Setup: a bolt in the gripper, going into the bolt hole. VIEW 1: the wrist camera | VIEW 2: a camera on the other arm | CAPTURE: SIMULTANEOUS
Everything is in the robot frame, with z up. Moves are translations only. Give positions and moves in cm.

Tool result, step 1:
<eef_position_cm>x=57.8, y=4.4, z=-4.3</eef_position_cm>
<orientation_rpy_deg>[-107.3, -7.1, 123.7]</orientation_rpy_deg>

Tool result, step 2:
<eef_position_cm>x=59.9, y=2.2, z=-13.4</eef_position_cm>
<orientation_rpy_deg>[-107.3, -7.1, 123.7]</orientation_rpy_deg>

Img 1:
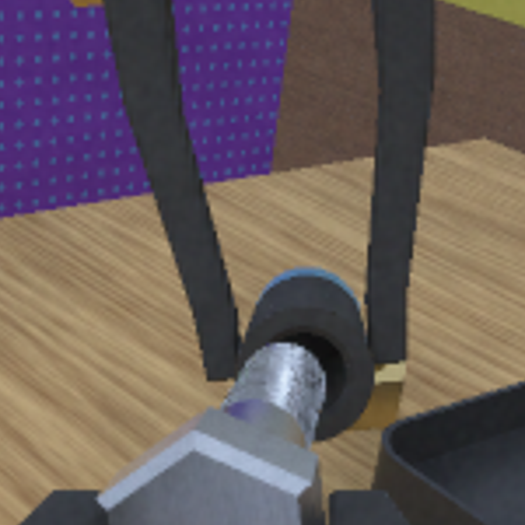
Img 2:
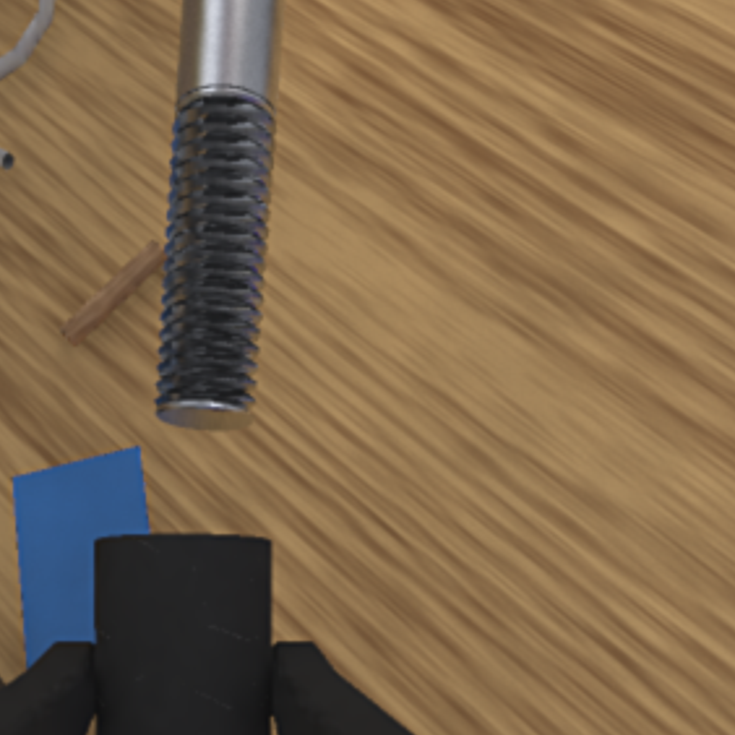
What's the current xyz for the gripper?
x=59.9, y=2.2, z=-13.4

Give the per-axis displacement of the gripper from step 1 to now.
x=2.1, y=-2.2, z=-9.1
